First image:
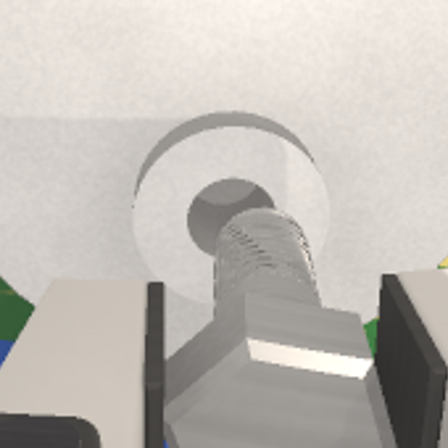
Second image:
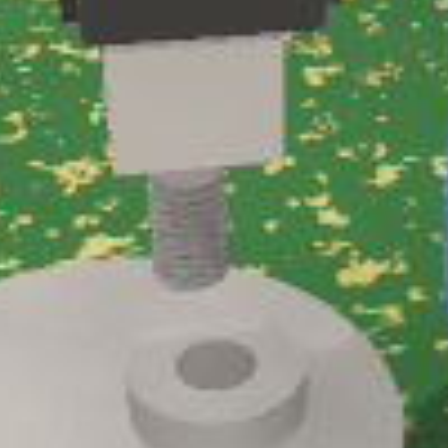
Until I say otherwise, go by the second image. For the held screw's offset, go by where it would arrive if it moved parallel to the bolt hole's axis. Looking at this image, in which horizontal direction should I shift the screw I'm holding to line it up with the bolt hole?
To the right.
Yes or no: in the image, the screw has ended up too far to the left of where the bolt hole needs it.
Yes
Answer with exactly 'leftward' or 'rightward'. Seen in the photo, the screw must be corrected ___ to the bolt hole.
rightward
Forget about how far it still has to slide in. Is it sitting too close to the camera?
No
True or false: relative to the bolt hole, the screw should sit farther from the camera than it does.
False
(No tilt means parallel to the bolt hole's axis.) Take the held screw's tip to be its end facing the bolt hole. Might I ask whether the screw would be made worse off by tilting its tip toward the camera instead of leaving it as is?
No
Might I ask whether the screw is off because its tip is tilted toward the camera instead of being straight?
No
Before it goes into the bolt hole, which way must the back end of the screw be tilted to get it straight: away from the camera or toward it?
The back end must be tilted 3.1° away from the camera.
